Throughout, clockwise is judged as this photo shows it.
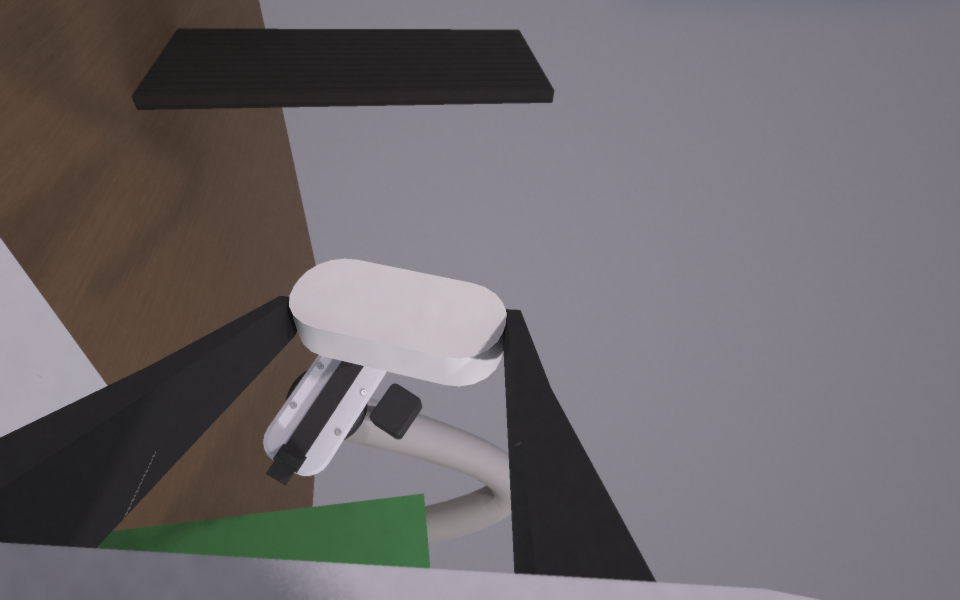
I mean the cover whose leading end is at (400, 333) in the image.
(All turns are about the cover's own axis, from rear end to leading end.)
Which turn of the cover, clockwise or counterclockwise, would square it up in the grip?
Counterclockwise
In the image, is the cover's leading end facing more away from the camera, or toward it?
Away
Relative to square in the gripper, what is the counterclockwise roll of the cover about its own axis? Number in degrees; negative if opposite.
-12.1
